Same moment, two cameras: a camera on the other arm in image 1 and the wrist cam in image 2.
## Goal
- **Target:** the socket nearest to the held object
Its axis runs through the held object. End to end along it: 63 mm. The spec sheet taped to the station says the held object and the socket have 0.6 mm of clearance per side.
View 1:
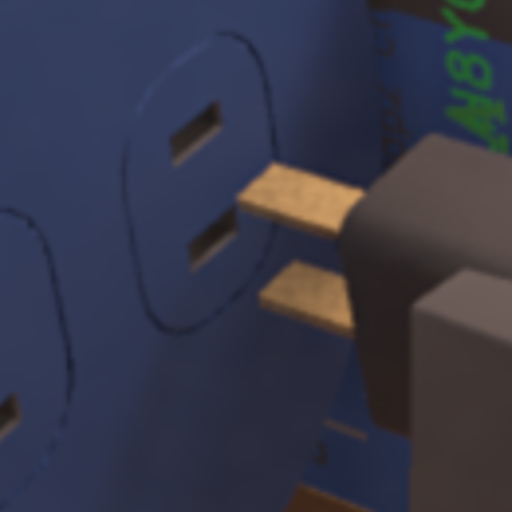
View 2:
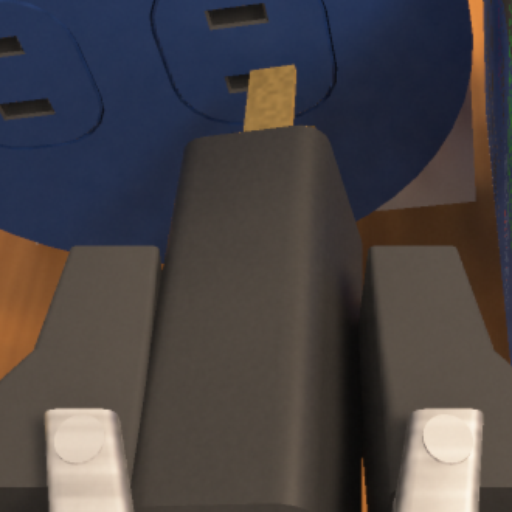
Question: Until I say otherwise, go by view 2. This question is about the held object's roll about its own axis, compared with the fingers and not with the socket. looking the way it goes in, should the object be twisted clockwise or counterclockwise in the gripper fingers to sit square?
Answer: clockwise
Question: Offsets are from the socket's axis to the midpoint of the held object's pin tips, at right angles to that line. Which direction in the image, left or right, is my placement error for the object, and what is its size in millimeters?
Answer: Right, 5.7 mm
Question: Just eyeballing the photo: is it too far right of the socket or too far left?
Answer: It's too far right.
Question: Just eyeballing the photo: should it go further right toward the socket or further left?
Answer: It should go further left.
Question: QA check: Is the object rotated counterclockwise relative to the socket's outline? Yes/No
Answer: Yes
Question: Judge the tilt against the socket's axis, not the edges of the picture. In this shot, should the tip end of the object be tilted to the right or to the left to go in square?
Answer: It should be tilted to the left.
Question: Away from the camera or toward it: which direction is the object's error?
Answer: Away from the camera.
